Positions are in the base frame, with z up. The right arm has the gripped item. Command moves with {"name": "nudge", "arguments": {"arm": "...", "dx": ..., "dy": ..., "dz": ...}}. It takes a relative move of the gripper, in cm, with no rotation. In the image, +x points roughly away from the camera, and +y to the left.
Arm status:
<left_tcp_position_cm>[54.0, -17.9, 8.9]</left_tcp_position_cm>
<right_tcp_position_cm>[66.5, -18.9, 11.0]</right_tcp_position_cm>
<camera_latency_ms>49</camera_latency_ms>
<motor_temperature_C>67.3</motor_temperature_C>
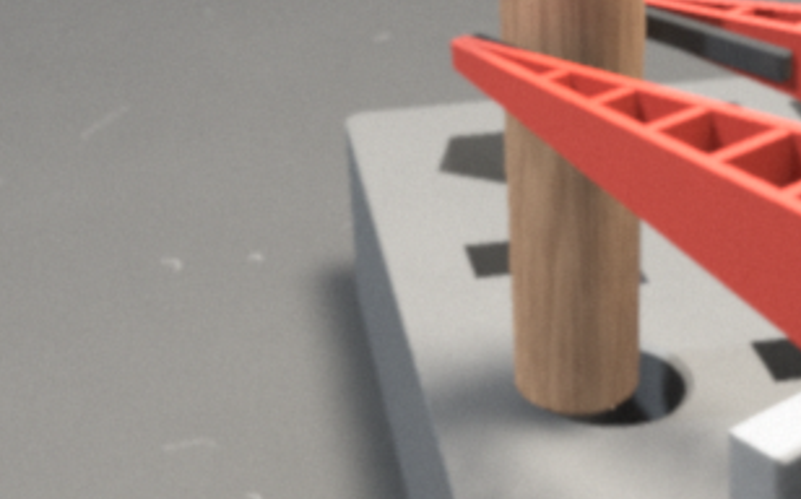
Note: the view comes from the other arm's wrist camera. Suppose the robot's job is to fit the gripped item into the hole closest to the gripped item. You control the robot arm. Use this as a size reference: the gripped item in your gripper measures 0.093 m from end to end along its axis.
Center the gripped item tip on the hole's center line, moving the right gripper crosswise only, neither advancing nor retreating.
{"name": "nudge", "arguments": {"arm": "right", "dx": 0.5, "dy": -0.6, "dz": 0.0}}

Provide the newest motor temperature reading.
67.3 C

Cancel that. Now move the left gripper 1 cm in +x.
{"name": "nudge", "arguments": {"arm": "left", "dx": 1.0, "dy": 0.0, "dz": 0.0}}
